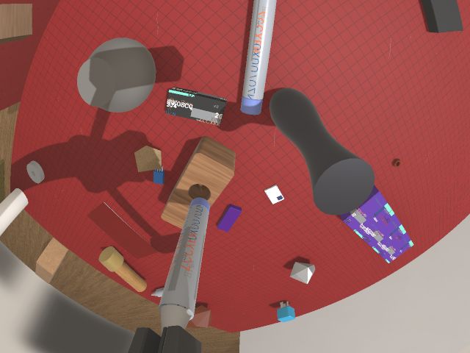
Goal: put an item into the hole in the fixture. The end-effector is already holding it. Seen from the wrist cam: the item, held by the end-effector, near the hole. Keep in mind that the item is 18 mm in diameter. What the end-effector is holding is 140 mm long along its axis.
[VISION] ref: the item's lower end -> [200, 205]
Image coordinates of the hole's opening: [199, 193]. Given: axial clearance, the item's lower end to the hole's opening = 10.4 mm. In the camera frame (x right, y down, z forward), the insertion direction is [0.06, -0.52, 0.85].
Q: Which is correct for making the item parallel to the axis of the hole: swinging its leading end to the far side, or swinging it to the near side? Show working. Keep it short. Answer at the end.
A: If it were straight, the item would be seen about 42° from end-on
It's seen about 31° from end-on
Its tail end leans 42 - 31 = 11° to the near side, so its leading end points to the far side
Answer: Near side
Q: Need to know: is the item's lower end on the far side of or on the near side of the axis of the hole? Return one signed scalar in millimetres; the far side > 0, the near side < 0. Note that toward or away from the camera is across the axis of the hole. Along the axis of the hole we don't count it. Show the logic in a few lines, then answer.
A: Leading end at [200, 205], hole at [199, 193]
Gap along the axis ≈ 10.4 mm
Pushed straight in, it lands at [202, 198]
Its miss has a component of 4.2 px to the far side
Scale that way ≈ 0.81 px/mm
Offset = 4.2 / 0.81 = 5.2 mm
Answer: +5.2
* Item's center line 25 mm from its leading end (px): [196, 220]
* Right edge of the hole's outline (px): [210, 196]
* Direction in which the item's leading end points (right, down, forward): [0.00, -0.34, 0.94]
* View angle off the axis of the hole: 39°
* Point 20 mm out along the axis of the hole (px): [195, 207]
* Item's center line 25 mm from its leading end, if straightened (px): [195, 225]
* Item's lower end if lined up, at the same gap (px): [197, 200]
